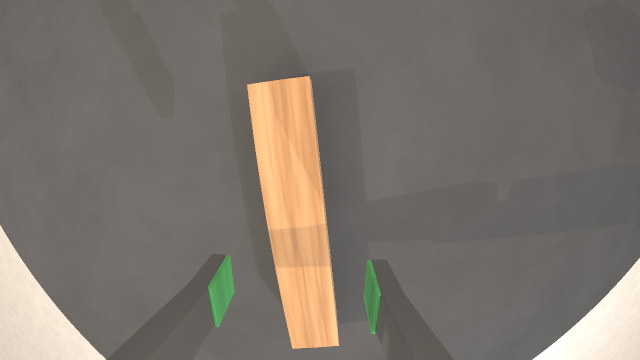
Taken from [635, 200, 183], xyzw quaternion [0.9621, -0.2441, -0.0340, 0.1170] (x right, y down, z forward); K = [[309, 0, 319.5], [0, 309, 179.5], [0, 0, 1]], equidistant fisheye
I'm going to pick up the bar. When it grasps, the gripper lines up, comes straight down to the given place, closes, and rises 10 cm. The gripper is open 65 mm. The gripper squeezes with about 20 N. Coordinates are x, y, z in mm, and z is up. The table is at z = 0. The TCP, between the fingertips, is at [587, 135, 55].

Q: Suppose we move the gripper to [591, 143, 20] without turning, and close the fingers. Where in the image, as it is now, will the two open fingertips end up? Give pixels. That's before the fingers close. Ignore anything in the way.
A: [245, 229] and [358, 232]

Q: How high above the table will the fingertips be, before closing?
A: 20 mm

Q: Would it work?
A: Yes.
